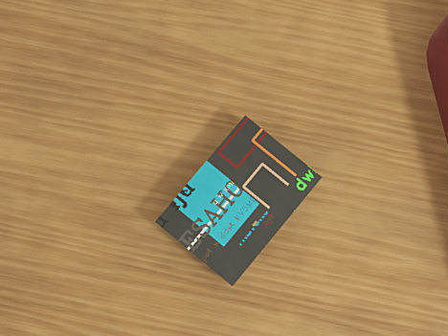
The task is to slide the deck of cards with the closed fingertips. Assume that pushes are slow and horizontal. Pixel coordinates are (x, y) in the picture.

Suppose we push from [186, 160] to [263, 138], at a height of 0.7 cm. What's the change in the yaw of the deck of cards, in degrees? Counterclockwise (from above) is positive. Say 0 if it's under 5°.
-24
